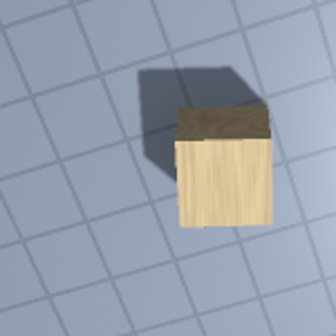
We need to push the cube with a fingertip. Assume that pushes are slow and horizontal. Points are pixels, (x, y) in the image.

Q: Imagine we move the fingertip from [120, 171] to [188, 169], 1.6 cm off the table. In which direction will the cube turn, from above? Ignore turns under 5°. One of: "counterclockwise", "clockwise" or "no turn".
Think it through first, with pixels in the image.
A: In the image, it goes mostly right.
The center of mass is at [224, 165].
The push's line passes through the center of mass.
Pushing right, through the center of mass, slides it with almost no turn.
Answer: no turn
